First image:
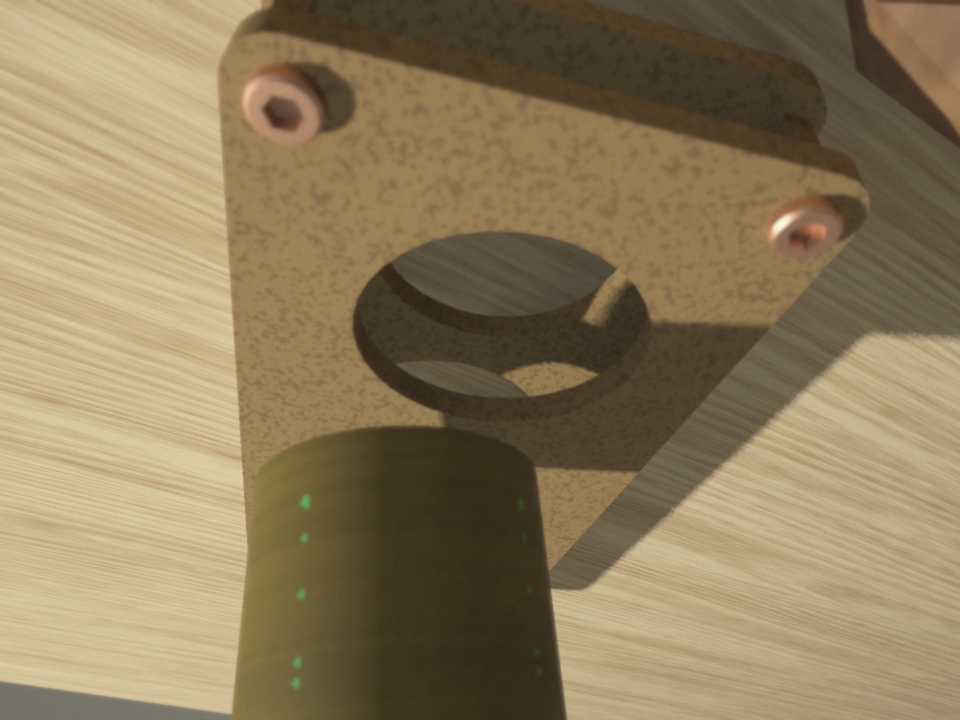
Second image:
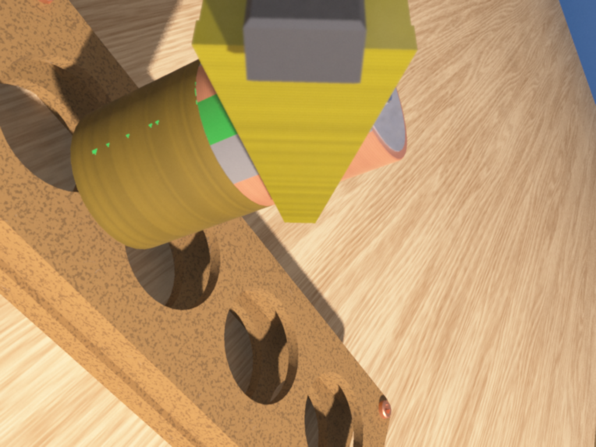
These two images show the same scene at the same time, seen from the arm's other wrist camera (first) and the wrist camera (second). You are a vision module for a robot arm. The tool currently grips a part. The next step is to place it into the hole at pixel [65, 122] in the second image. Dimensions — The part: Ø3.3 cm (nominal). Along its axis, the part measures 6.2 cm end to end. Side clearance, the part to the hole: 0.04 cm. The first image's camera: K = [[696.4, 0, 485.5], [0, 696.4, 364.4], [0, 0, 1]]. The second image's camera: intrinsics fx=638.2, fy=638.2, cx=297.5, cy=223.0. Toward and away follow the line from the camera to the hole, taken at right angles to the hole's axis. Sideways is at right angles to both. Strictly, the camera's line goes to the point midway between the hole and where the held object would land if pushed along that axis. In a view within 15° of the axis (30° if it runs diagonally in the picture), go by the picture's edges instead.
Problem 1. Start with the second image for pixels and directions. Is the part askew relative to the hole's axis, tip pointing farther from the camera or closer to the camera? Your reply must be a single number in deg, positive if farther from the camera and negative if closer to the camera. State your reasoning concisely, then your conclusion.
If it were straight, the part would be seen about 44° from end-on
It's seen about 53° from end-on
Its back end leans 53 - 44 = 9° farther from the camera, so its tip points closer to the camera
Answer: -9
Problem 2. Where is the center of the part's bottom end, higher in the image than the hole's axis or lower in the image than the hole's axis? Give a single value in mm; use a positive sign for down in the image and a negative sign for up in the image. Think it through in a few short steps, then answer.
Tip at [126, 179], hole at [65, 122]
Gap along the axis ≈ 11.7 mm
Pushed straight in, it lands at [93, 193]
Its miss has a component of 76.1 px down in the image
Scale that way ≈ 4.4 px/mm
Offset = 76.1 / 4.4 = 17.3 mm
Answer: 17.3
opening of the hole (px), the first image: [500, 342]
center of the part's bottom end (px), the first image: [399, 484]
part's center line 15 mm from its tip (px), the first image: [400, 614]
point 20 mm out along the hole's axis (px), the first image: [495, 502]
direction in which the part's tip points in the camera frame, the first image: [-0.08, -0.85, 0.52]
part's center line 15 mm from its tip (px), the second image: [178, 157]
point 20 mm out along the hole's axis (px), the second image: [121, 91]
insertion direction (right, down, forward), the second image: [-0.80, 0.25, 0.55]
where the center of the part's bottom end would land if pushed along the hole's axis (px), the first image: [409, 403]
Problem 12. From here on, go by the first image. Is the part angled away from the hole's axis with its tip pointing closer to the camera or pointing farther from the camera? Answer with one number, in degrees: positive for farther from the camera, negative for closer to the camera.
-5
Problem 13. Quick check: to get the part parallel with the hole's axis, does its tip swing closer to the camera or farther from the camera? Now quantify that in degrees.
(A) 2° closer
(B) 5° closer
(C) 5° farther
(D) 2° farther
C
